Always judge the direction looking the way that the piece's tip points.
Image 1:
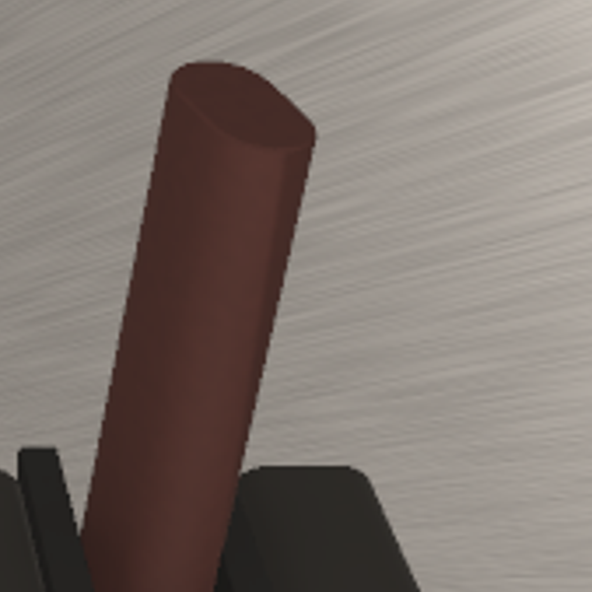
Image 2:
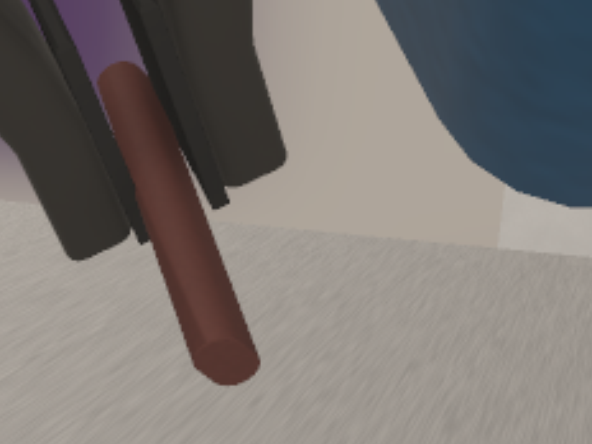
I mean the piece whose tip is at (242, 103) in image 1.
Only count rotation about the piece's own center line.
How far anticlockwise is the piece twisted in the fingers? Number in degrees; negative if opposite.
-20
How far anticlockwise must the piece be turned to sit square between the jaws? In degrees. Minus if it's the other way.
20
